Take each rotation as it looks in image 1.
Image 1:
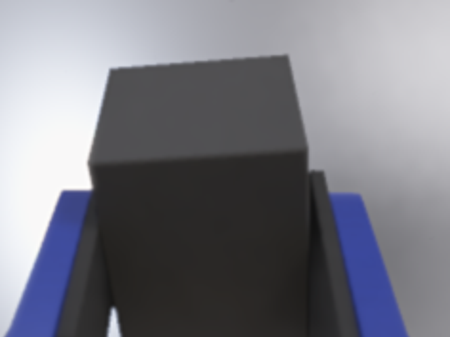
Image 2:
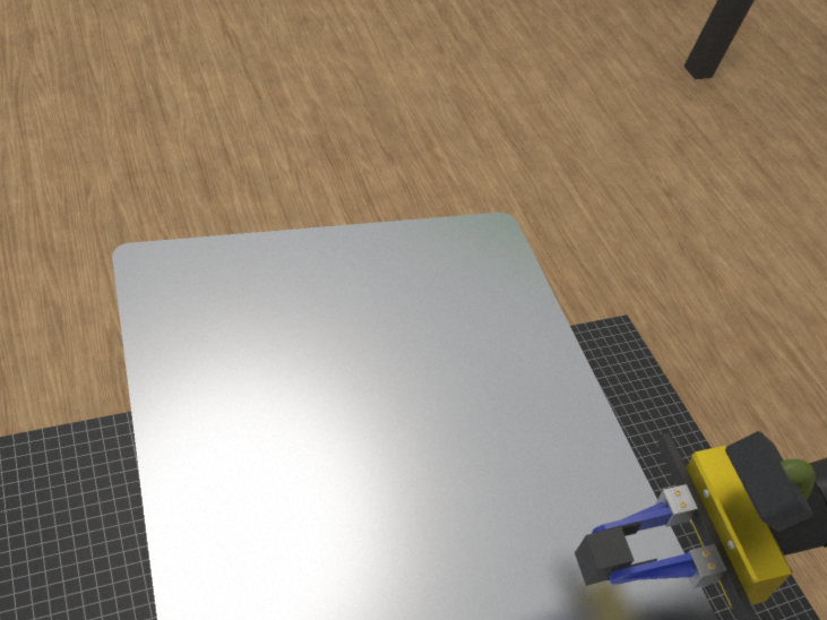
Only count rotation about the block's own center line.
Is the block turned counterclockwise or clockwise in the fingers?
Counterclockwise
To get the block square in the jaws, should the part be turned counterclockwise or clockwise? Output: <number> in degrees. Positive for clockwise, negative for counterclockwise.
5
